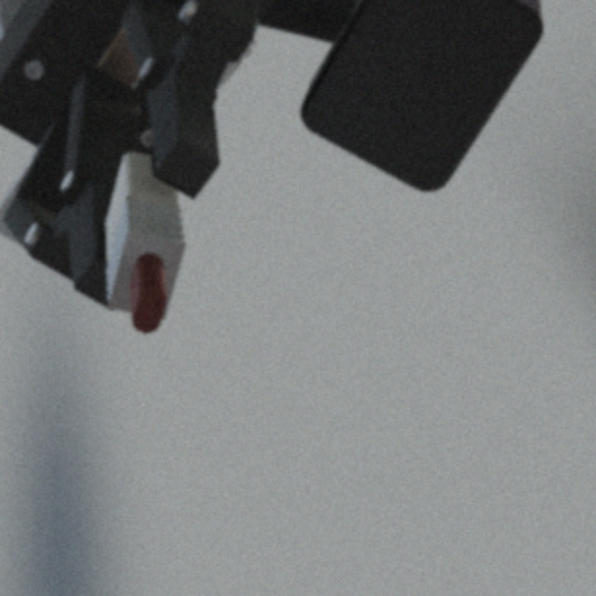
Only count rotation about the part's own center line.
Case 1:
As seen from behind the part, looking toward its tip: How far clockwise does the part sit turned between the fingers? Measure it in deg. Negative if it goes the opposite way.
19
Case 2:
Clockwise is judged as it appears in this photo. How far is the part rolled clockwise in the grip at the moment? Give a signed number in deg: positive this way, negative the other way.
-19
